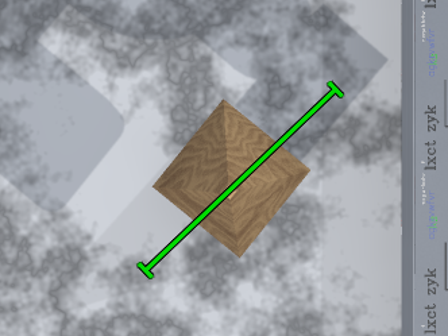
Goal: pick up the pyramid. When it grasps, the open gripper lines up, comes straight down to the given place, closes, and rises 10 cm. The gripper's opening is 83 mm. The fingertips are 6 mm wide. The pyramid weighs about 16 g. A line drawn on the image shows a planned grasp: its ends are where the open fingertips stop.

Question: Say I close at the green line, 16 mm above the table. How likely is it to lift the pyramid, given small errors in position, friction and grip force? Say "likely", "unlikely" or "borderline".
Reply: likely
